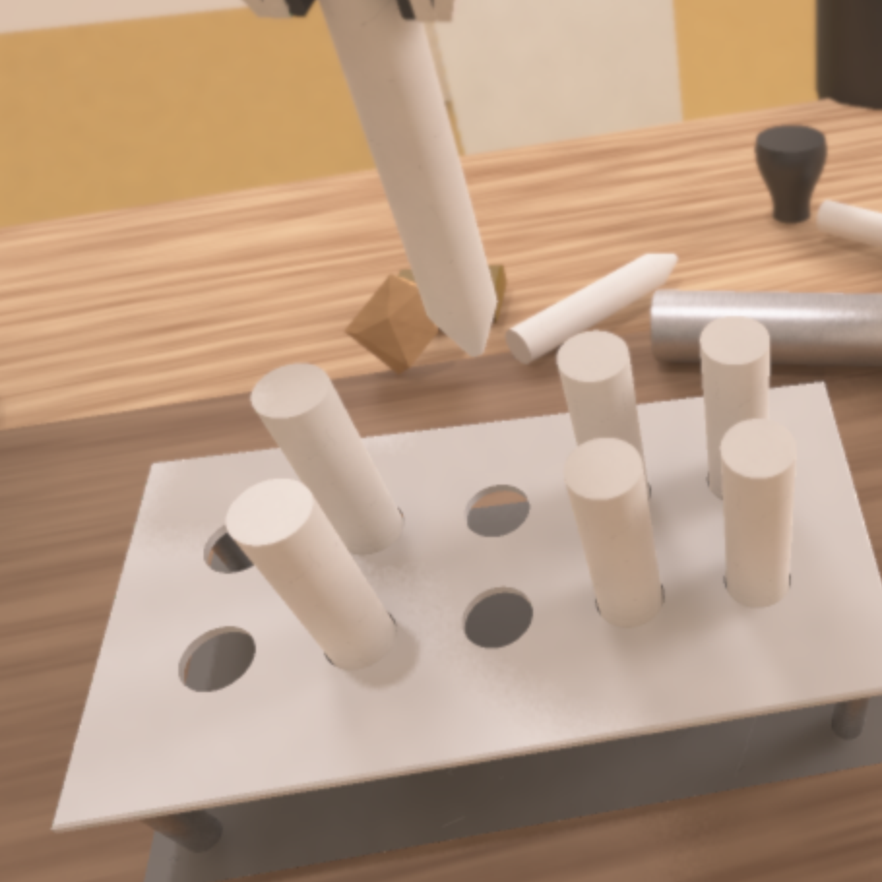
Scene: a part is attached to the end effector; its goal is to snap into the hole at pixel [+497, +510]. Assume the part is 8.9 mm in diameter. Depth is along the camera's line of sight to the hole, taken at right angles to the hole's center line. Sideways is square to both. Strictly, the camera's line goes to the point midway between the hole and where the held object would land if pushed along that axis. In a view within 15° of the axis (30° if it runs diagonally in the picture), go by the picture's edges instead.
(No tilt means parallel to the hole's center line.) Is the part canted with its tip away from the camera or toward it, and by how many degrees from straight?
Tip toward the camera, 2.6°
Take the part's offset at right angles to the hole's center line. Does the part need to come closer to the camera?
Yes.
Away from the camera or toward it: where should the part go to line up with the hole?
Toward it
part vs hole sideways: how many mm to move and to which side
5 mm, left
